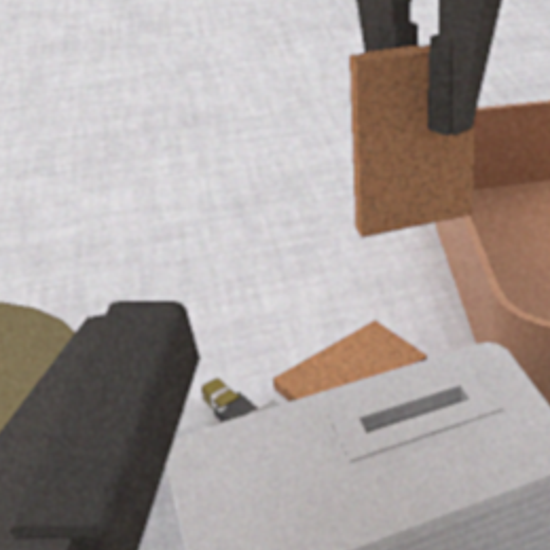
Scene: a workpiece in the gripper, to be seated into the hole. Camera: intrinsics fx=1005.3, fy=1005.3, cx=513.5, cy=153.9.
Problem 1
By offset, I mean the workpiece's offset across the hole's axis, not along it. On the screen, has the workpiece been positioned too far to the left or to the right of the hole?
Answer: It has been positioned too far to the right.
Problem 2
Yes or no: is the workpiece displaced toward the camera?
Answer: Yes
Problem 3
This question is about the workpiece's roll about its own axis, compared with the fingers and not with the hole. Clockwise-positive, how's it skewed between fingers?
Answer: +28.4°
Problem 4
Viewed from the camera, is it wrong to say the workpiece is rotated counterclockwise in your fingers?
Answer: Yes
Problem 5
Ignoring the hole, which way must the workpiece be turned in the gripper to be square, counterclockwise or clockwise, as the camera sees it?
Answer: It must be turned counterclockwise in the gripper.
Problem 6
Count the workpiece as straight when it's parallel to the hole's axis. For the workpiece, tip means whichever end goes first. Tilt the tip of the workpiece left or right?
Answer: Right
